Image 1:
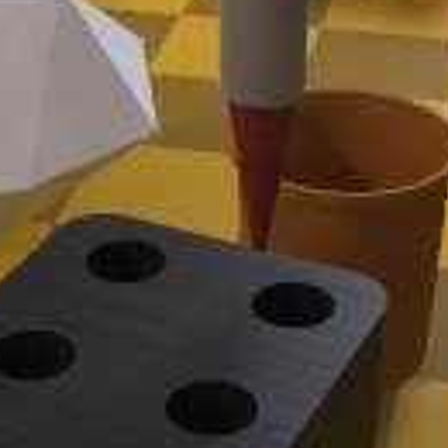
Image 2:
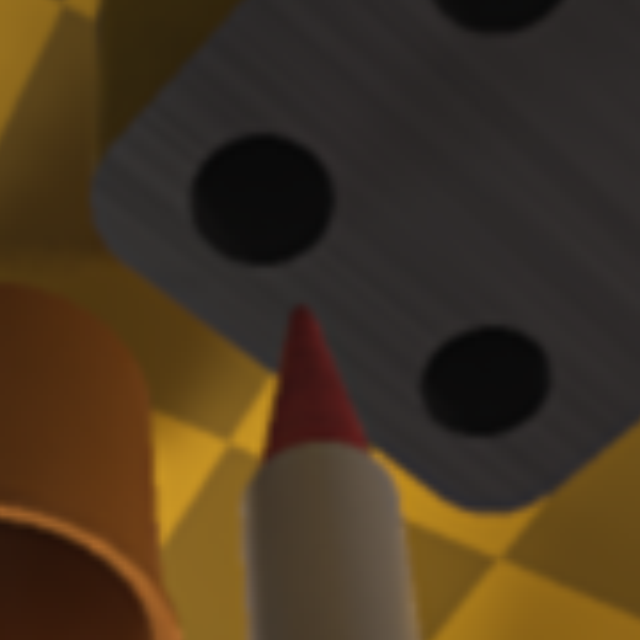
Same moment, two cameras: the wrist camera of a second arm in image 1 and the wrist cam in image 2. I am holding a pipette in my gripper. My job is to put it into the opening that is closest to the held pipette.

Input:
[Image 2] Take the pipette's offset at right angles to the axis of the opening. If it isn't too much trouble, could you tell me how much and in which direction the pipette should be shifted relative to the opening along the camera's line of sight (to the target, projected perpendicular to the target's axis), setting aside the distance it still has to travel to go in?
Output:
7 mm toward the camera
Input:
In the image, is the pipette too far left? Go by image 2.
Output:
No
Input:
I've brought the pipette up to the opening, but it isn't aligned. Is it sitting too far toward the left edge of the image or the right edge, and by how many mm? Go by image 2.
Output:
The right edge, 2 mm
